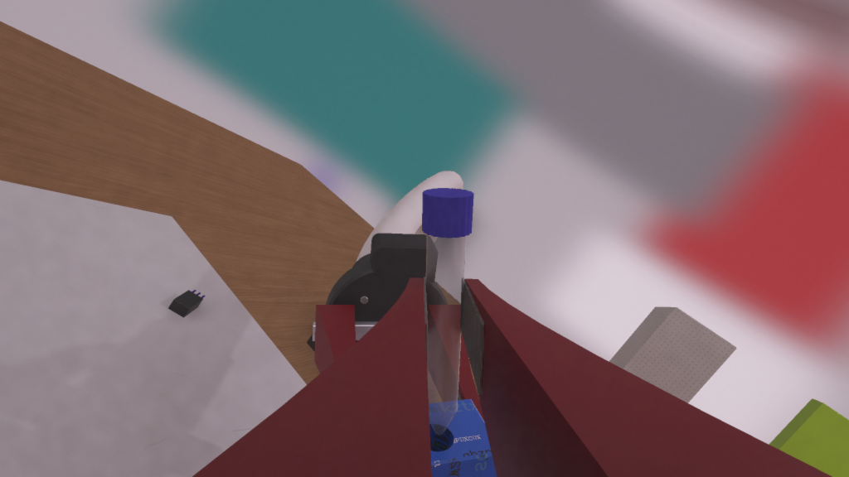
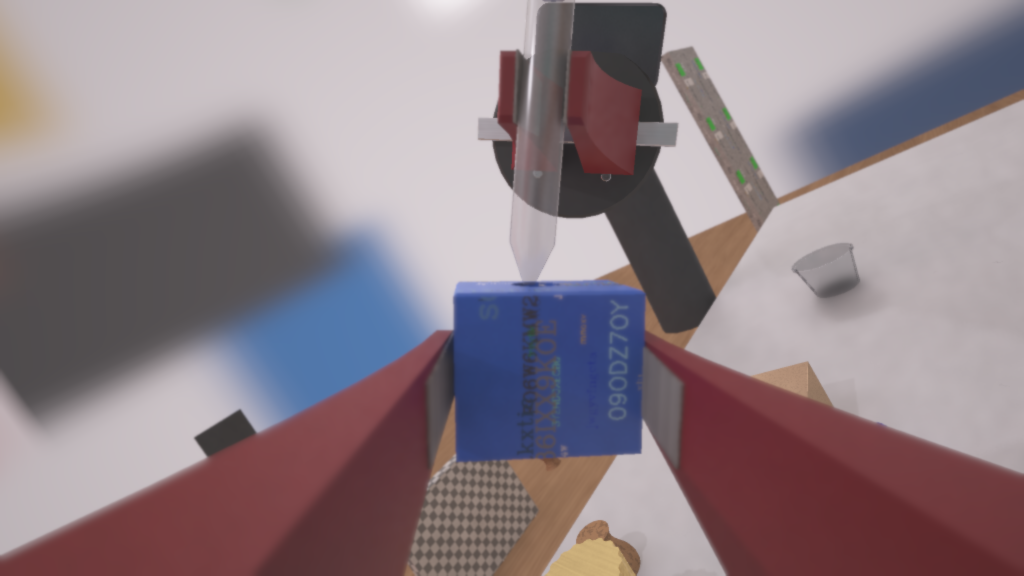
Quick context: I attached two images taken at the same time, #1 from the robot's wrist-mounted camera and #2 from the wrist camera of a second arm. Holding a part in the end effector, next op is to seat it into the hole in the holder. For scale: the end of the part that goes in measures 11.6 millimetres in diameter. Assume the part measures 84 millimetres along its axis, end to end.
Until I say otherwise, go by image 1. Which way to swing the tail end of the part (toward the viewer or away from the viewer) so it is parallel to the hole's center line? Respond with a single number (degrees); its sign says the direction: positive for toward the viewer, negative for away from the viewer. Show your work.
If it were straight, the part would be seen about 50° from end-on
It's seen about 47° from end-on
Its tail end leans 50 - 47 = 3° toward the viewer, so its tip points away from the viewer
Final answer: -3
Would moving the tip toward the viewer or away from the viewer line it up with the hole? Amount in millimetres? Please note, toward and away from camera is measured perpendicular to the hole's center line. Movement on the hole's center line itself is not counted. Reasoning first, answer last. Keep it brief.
Image 1: tip at [439, 431], hole at [435, 437]
Image 2: tip at [528, 284], hole at [535, 284]
Let g be the gap along the axis, d the offset away from image 1's camera, and s the offset to the right in image 1
s ≈ 1.1 mm
In image 1 it looks 1.8 mm out along the axis: 0.75 g + 0.66 d = 1.8
In image 2 it looks 0.0 mm out along the axis: 1.0 g - 0.09 d + 0.02 s = 0.0
Solving: g = 0.2 mm, d = 2.5 mm
Final answer: 2.5 mm toward
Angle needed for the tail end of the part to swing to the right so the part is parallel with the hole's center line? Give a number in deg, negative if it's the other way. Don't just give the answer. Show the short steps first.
Tip at [439, 431]
50 mm back along its center line: [444, 301]
If it were straight, that would be at [455, 299]
The difference has a component of 10.5 px to the left
At about 3.22 px/mm, that's 10.5 / 3.22 = 3.3 mm
Its tail end leans asin(3.3 / 50) = 4° that way, so its tip points to the right
Final answer: 4
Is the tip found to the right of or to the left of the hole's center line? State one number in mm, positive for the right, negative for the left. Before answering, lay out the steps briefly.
Tip at [439, 431], hole at [435, 437]
Gap along the axis ≈ 0.2 mm
Pushed straight in, it lands at [439, 432]
Its miss has a component of 3.2 px to the right
Scale that way ≈ 2.92 px/mm
Offset = 3.2 / 2.92 = 1.1 mm
Final answer: 1.1
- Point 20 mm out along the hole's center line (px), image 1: [441, 386]
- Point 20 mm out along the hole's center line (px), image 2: [535, 206]
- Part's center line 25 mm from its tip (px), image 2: [536, 185]
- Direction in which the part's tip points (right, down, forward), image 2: [-0.08, 0.99, 0.07]
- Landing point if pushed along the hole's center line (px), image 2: [528, 285]
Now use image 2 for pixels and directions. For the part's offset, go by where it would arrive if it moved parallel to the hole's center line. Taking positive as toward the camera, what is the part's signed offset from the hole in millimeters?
+2.1 mm
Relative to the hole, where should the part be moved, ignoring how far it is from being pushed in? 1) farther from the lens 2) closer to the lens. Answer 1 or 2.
1
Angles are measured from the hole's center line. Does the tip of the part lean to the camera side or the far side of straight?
It leans to the camera side, by 2°.
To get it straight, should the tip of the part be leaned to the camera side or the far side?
Lean it 2° to the far side.
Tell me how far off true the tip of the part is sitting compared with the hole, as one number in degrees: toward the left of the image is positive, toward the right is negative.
4°
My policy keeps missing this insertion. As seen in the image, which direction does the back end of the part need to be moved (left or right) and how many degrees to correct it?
Left, 4 degrees
